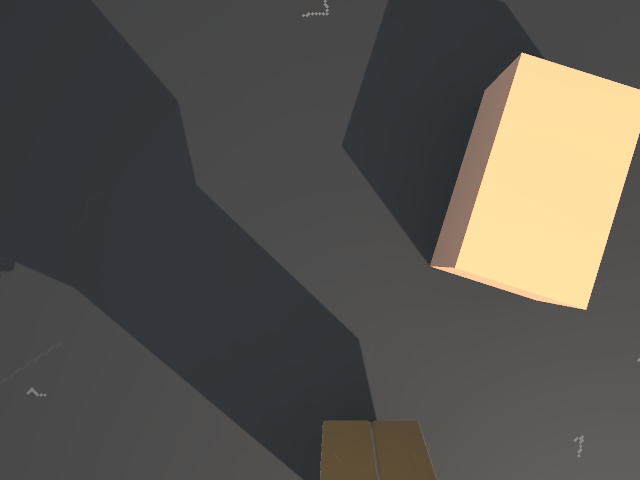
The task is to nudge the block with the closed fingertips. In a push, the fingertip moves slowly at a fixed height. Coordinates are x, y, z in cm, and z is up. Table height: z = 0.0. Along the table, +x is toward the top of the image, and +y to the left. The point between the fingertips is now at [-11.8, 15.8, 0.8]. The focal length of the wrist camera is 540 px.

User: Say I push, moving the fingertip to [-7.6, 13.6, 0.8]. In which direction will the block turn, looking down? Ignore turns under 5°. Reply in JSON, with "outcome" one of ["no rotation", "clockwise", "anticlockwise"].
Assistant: {"outcome": "no rotation"}
